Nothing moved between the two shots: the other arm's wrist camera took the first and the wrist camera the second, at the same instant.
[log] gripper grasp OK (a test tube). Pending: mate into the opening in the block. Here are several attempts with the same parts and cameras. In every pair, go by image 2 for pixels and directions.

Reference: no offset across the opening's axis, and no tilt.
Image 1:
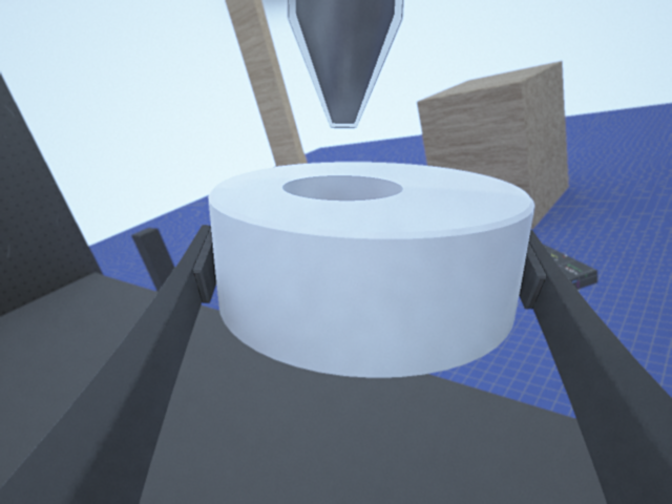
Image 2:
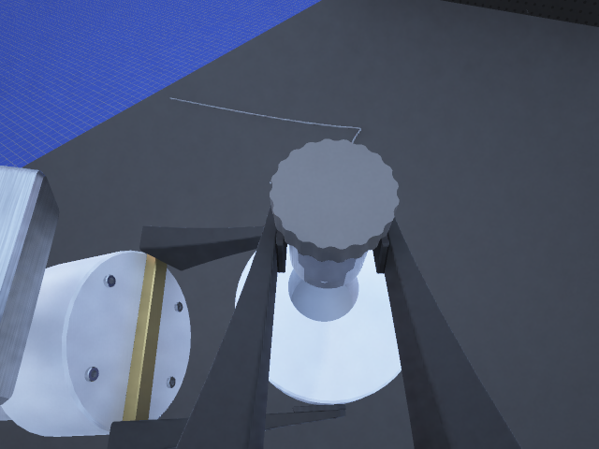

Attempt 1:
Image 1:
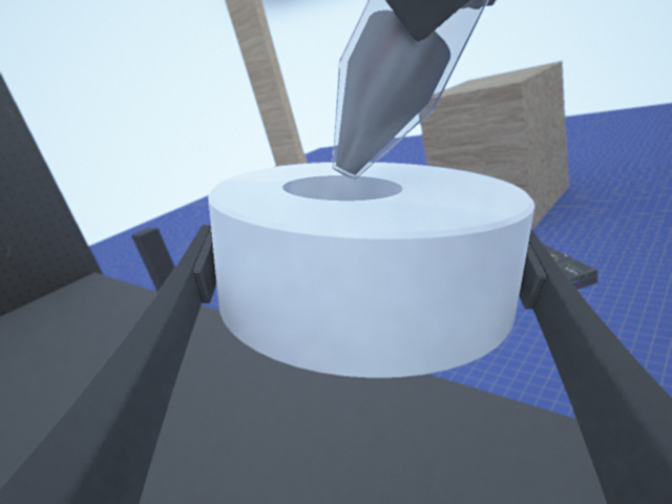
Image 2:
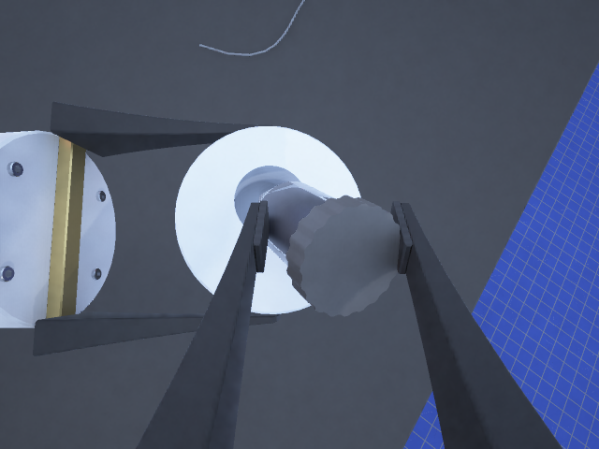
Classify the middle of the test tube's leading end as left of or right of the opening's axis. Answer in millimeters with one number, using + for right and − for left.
-2

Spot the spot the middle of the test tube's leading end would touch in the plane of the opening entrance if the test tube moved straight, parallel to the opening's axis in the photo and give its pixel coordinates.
[265, 201]
